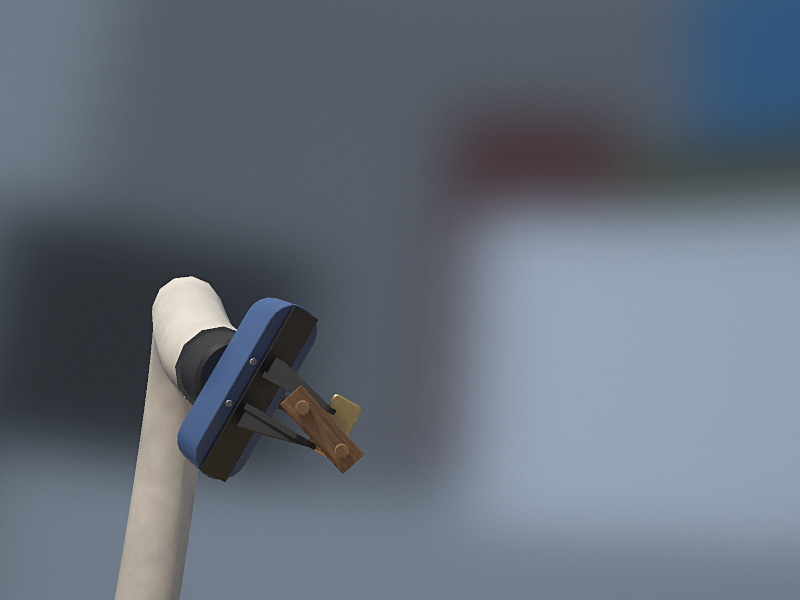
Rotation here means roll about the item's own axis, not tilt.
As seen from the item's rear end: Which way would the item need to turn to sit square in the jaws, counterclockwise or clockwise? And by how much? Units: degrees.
Clockwise, 18 degrees

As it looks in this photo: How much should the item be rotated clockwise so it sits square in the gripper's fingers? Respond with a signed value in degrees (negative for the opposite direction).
-18
